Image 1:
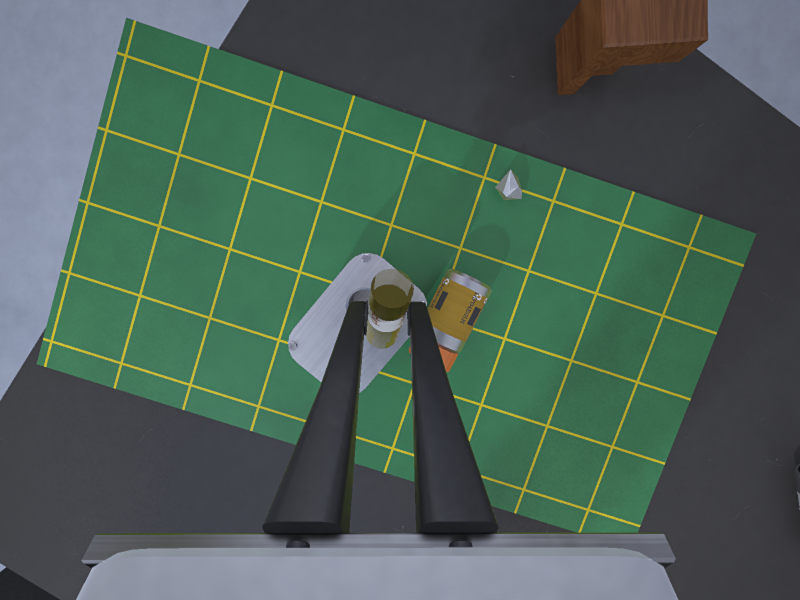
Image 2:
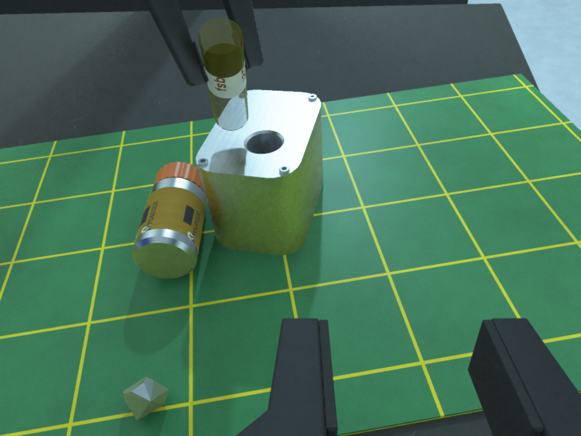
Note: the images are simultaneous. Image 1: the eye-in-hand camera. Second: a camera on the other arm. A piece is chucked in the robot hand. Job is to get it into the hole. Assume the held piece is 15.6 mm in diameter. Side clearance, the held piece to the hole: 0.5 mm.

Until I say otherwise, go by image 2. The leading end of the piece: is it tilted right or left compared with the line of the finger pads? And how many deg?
Right, 6°

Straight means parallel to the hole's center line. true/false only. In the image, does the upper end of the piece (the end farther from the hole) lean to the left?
false

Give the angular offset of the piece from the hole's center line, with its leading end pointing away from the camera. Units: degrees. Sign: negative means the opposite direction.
28

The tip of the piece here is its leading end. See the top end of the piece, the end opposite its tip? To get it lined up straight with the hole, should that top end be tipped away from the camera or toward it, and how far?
Away from the camera, 28 degrees.

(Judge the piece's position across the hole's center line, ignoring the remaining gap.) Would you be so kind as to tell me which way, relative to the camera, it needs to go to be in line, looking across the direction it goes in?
Toward the camera

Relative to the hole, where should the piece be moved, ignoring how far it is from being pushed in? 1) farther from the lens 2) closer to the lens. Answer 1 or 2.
2
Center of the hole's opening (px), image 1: (364, 305)
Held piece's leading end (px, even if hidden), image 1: (381, 334)
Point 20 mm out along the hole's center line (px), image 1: (360, 309)
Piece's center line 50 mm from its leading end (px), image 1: (391, 293)
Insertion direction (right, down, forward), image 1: [-0.01, -0.08, 1.00]
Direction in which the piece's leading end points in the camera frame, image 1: [-0.11, 0.38, 0.92]
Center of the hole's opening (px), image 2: (264, 141)
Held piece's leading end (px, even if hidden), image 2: (231, 116)
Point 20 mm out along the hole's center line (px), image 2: (258, 103)
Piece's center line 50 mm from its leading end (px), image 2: (221, 44)
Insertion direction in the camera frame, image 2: [0.07, 0.71, 0.70]
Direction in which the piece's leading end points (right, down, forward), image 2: [-0.04, 0.32, 0.95]
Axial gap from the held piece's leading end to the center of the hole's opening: 9.7 mm
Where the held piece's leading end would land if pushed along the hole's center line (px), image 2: (234, 134)
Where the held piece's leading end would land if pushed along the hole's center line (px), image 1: (382, 330)

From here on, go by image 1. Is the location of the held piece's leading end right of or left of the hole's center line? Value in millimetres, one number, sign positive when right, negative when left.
9.3

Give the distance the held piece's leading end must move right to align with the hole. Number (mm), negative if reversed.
-9.3
